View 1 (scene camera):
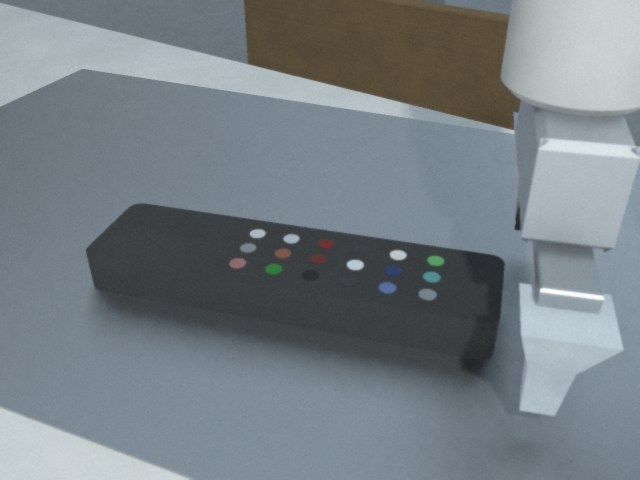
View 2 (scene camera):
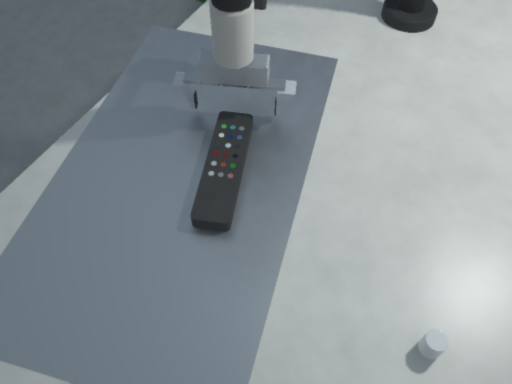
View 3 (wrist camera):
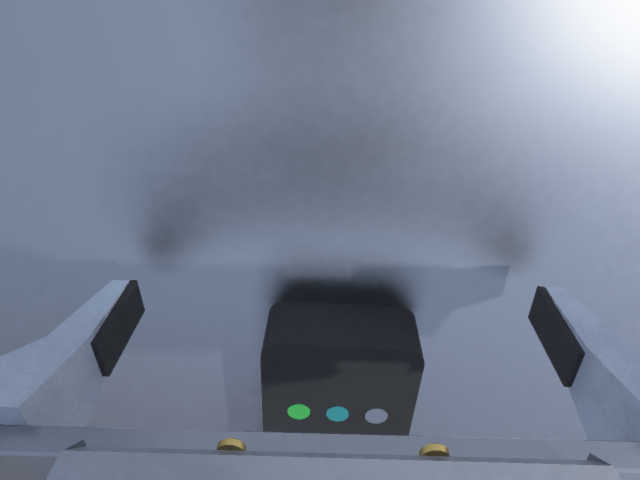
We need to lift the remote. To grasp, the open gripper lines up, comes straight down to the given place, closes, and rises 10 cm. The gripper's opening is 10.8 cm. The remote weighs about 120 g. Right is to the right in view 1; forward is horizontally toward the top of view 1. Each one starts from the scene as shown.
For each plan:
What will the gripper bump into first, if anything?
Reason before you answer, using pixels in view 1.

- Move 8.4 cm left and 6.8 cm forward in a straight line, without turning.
Path of the gripper's tip: (530, 301) to (321, 216)
Height above the table: 1.2 cm to 1.2 cm
After 7.0 cm, a finger hits the remote at (381, 305).
Answer: The remote

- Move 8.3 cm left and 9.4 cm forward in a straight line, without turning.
Path of the gripper's tip: (530, 301) to (323, 190)
Height above the table: 1.2 cm to 1.2 cm
After 5.1 cm, a finger hits the remote at (437, 314).
Answer: The remote

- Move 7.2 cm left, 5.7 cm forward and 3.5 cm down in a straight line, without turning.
Path of the gripper's tip: (530, 301) to (346, 286)
Height above the table: 1.2 cm to -2.4 cm
After 3.4 cm, a finger hits the table at (462, 387).
Answer: The table
